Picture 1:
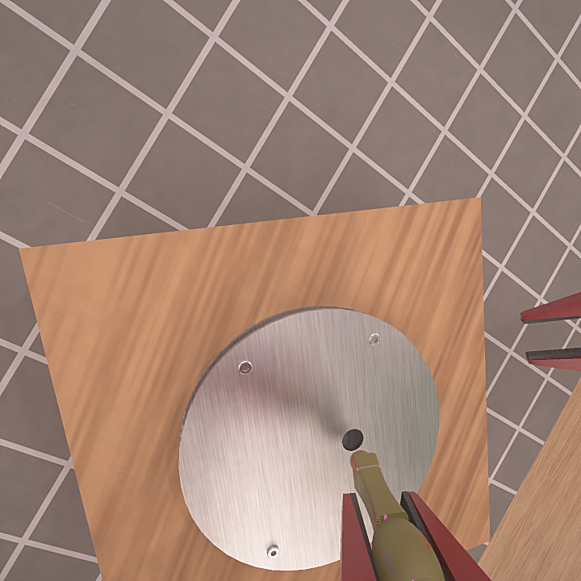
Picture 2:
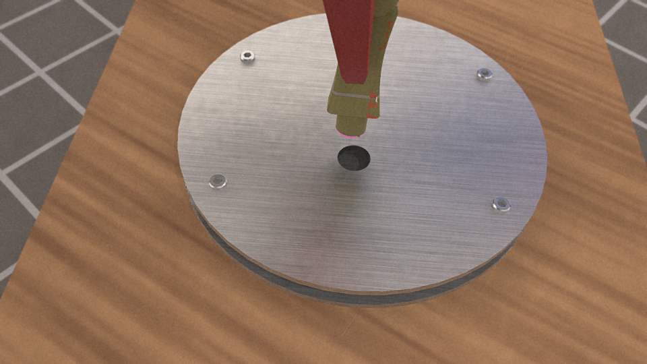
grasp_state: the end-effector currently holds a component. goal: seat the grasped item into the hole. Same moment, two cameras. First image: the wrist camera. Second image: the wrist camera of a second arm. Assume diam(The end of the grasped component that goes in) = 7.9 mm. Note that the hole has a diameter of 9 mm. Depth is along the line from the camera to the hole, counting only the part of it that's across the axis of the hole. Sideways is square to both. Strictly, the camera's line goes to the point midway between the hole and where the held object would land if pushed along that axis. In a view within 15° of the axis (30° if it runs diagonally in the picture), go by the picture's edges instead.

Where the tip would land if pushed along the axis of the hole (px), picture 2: (348, 152)
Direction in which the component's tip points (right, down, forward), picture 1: [-0.07, -0.12, 0.99]
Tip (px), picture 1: (360, 459)
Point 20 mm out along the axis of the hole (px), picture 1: (379, 472)

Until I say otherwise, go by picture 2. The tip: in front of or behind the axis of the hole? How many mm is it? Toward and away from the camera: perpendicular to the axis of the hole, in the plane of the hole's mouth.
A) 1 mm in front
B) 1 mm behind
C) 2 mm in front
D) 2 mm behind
D
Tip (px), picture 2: (350, 129)
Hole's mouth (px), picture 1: (352, 440)
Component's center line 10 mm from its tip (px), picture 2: (355, 96)

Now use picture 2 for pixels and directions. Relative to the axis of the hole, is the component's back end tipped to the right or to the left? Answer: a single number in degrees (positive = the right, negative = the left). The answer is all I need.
2
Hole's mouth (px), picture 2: (353, 157)

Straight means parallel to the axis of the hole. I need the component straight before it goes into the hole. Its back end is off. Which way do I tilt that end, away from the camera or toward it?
Toward the camera.

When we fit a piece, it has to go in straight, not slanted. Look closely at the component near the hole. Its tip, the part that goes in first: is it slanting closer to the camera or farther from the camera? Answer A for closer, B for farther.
A
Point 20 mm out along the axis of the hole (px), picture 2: (359, 105)
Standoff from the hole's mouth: 9 mm
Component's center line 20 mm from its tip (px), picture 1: (377, 498)
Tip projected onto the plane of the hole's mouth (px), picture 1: (349, 445)
